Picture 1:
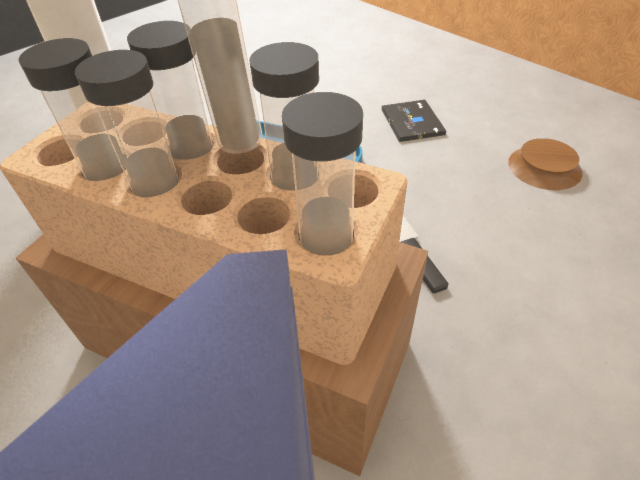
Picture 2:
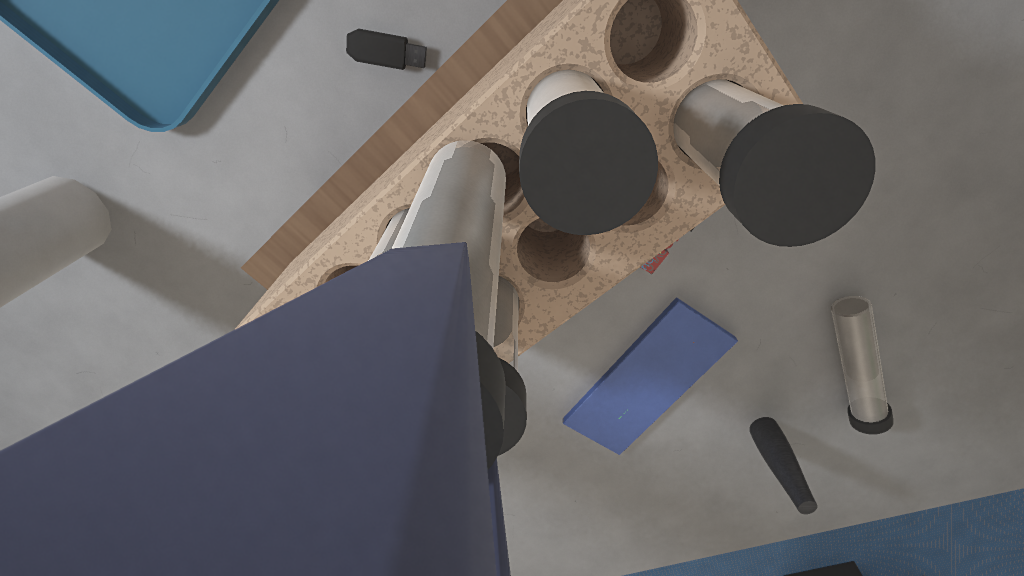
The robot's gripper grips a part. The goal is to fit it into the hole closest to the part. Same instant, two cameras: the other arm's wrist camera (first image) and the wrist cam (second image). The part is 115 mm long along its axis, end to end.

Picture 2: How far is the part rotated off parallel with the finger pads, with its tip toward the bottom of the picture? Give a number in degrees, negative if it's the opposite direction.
-2

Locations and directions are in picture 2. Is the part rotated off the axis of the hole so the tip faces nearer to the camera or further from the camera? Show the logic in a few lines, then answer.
If it were straight, the part would be seen about 18° from end-on
It's seen about 20° from end-on
Its rear end leans 20 - 18 = 2° further from the camera, so its tip points nearer to the camera
Answer: nearer

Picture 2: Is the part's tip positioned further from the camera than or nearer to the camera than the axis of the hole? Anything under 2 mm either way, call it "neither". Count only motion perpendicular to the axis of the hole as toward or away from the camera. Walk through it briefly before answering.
Picture 2: tip at x=467, y=178, hole at x=489, y=182
Picture 1: tip at x=240, y=140, hole at x=240, y=157
Let g be the gap along the axis, d the offset away from picture 2's camera, and s the offset to the right in picture 2
s ≈ -7.5 mm
In picture 2 it looks -0.3 mm out along the axis: 0.3 g + 0.95 d + 0.06 s = -0.3
In picture 1 it looks 8.7 mm out along the axis: 0.81 g + 0.03 d - 0.59 s = 8.7
Solving: g = 5.3 mm, d = -1.5 mm
Answer: neither
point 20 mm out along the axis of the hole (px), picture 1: x=234, y=126
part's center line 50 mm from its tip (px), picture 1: x=220, y=55
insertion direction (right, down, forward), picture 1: [0.03, 0.68, 0.73]
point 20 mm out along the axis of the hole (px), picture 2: x=486, y=202
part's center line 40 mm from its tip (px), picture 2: x=454, y=228
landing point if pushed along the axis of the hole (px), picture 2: x=468, y=173
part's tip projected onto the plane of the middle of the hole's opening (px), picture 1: x=242, y=148

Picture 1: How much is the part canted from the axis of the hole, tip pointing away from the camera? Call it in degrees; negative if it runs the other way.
0

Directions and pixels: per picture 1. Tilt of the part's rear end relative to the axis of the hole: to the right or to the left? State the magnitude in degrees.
left, 2°

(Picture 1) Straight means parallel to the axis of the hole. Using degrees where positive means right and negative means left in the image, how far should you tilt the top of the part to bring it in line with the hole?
2°
